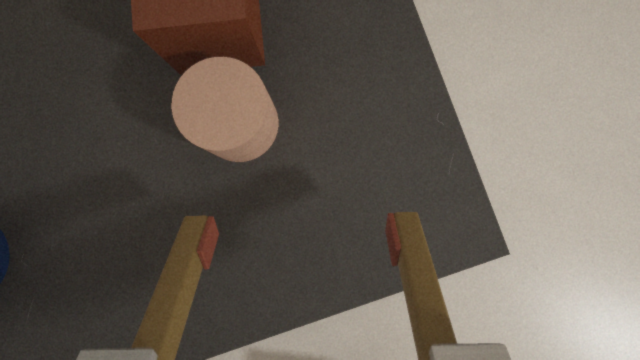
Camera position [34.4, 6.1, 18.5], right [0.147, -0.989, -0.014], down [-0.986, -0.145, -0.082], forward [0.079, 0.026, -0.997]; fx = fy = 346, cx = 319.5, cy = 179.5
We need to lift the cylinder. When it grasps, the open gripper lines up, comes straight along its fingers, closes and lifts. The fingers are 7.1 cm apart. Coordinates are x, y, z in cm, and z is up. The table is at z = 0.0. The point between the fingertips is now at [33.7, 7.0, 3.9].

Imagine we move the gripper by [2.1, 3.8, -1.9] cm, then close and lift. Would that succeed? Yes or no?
No

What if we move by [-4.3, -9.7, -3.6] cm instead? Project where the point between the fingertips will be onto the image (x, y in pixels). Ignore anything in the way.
[481, 333]

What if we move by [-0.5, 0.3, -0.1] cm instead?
[292, 234]

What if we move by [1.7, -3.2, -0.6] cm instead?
[381, 194]

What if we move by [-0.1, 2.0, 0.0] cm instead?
[254, 217]
